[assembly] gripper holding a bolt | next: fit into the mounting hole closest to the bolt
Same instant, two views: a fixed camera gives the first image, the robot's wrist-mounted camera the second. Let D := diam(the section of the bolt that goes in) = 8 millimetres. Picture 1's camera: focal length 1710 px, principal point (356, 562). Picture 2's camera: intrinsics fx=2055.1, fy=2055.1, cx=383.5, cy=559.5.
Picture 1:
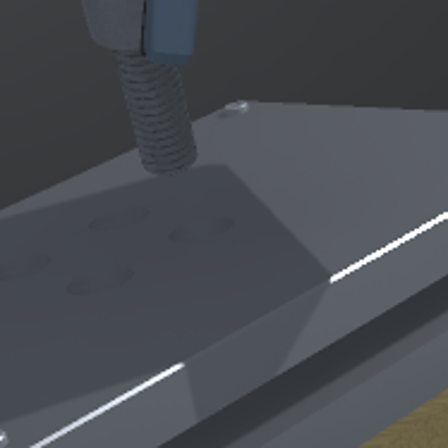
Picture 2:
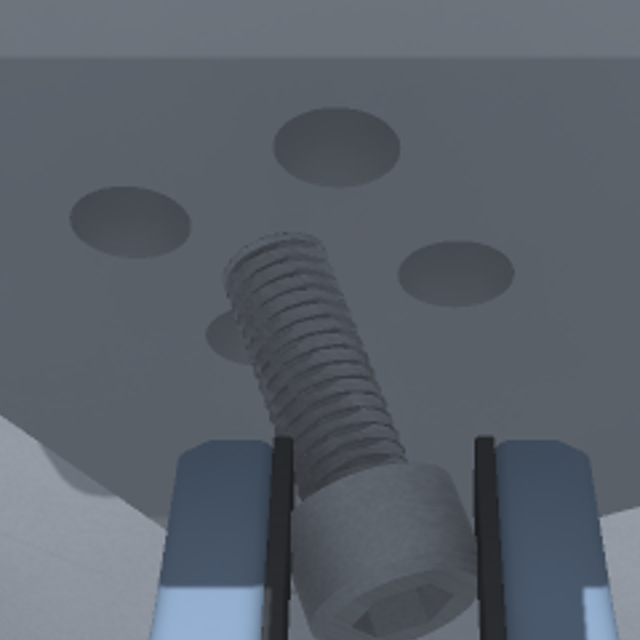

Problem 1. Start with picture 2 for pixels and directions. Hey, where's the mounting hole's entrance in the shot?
(336, 148)
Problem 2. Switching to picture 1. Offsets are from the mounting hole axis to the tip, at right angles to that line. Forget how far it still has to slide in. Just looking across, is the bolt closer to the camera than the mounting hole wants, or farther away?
farther away
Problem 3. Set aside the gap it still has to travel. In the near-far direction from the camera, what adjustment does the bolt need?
Move it nearer the camera.
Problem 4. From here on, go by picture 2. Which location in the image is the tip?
(272, 264)
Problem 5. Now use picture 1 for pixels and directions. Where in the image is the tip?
(170, 159)
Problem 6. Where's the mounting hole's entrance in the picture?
(201, 229)
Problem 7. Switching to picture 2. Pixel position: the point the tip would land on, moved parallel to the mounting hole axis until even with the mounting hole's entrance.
(276, 158)
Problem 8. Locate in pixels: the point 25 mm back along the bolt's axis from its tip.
(385, 564)
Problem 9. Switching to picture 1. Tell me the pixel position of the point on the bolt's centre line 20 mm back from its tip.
(139, 30)
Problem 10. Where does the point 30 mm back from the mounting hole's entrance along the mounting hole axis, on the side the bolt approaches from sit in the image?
(143, 11)
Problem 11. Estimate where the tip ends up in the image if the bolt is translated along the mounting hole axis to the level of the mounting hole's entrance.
(187, 223)
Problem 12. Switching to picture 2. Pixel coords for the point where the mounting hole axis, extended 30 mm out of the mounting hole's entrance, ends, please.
(331, 512)
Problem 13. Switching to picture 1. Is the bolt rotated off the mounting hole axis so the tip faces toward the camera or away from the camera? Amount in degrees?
Away, 19°
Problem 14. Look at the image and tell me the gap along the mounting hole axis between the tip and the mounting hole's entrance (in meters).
0.0094 m
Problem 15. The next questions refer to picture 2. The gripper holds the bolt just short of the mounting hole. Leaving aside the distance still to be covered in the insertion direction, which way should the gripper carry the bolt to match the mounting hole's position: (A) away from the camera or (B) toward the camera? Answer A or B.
B
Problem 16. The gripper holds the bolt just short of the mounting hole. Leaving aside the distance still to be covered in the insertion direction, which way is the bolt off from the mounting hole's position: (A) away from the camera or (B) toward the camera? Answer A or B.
A
